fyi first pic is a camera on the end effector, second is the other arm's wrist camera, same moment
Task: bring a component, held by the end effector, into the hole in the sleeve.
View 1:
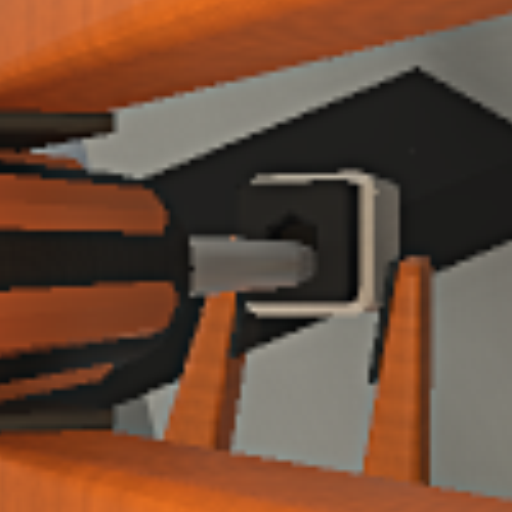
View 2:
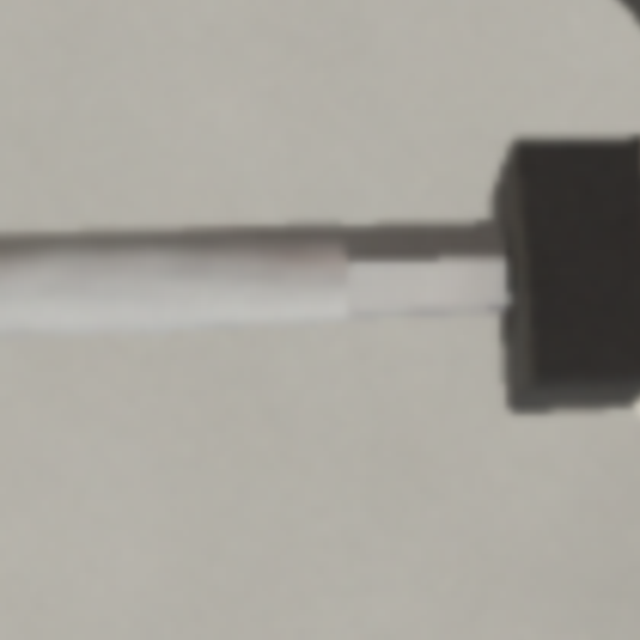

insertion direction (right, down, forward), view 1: [0.41, -0.12, 0.90]
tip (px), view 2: [507, 267]
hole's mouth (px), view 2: [507, 284]
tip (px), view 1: [295, 263]
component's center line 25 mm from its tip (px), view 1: [248, 265]
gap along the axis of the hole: 0.2 mm
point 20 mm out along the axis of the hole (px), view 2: [183, 297]
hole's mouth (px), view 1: [291, 242]
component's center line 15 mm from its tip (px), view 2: [261, 275]
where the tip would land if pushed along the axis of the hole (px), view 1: [295, 263]

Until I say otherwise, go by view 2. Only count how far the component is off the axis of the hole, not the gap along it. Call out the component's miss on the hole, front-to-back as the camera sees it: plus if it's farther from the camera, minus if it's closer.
-2.6 mm
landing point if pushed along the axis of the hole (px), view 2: [510, 266]
